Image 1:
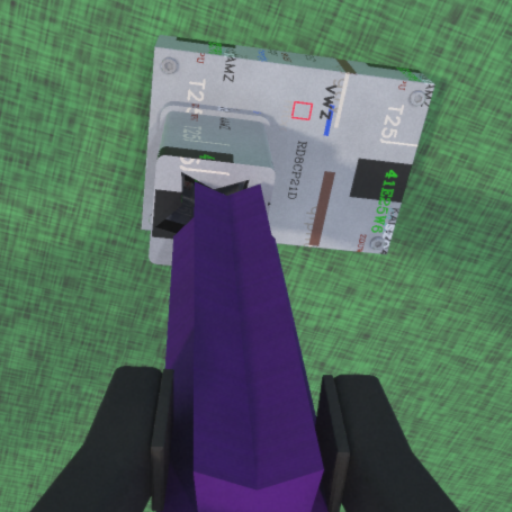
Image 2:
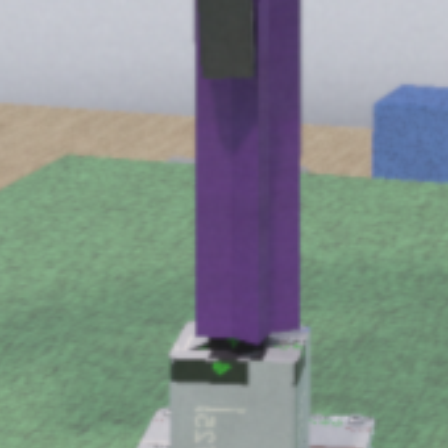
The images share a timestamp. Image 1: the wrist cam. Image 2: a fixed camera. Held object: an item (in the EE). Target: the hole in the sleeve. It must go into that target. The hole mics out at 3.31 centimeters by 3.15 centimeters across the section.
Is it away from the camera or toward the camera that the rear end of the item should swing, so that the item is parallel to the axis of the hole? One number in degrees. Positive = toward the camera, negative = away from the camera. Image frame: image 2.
1

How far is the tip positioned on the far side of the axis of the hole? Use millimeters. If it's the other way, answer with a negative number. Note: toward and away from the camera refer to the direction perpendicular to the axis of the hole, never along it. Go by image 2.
4.7

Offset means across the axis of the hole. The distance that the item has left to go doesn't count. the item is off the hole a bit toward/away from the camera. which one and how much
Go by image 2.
away, 4.7 mm

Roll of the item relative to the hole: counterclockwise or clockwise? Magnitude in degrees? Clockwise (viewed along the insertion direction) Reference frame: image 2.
5 degrees counterclockwise

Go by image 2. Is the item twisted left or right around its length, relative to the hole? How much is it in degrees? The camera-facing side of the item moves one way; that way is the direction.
5 degrees right

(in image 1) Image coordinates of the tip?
(225,222)

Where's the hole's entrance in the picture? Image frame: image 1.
(210,217)

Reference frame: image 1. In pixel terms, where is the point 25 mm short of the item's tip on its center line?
(229,265)

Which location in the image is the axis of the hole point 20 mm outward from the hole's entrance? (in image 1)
(209,249)

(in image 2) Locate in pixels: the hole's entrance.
(240,341)

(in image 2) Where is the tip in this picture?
(243,329)

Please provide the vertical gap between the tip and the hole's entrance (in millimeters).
2.4

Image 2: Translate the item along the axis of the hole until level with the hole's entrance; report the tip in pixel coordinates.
(243,336)

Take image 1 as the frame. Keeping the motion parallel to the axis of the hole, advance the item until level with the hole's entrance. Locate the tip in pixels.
(225,219)
